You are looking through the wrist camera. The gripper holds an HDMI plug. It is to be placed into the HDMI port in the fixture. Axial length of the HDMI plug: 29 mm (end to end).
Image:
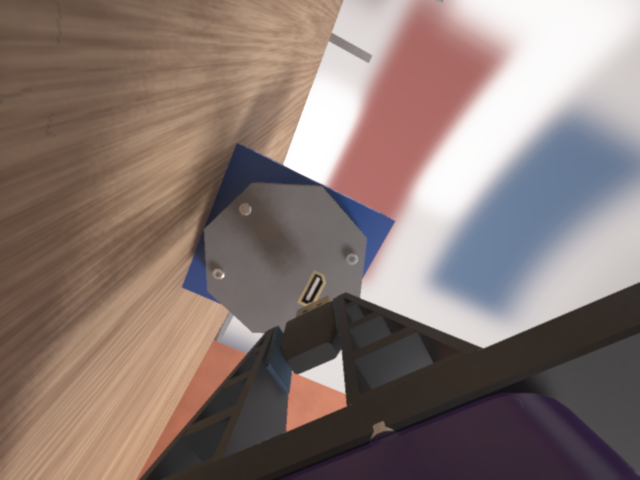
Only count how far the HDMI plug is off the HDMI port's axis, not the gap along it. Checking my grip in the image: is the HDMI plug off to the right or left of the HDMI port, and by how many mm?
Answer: Right, 1.0 mm

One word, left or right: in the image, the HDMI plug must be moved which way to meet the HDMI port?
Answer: left

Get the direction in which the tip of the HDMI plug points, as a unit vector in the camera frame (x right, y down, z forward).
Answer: [0.04, -0.24, 0.97]

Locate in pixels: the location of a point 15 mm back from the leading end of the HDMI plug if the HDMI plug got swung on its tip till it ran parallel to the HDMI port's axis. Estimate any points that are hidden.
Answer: [315, 329]

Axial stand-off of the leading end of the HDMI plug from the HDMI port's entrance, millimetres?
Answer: 7.3 mm

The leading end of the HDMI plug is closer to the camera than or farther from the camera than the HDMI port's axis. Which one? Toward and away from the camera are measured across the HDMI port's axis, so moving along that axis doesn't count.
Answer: Farther

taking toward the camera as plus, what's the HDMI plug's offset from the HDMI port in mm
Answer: -3.6 mm

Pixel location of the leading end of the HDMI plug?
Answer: [315, 306]

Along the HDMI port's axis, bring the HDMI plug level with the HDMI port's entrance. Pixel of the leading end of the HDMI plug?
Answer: [315, 297]

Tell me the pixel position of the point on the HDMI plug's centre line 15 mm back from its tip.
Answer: [313, 329]

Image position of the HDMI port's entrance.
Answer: [312, 289]

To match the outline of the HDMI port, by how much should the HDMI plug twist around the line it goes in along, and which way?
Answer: Anticlockwise, 36°.

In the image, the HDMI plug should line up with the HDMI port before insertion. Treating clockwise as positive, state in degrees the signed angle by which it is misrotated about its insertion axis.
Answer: +36°

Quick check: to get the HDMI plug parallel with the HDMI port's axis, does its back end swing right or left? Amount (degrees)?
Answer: 2° right

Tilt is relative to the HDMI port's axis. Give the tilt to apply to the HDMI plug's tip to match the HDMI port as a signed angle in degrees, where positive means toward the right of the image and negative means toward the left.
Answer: -2°

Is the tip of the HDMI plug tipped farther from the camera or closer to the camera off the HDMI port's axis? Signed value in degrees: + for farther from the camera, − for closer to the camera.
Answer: 0

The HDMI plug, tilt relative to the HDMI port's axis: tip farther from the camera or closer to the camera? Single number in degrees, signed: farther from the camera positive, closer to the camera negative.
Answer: 0
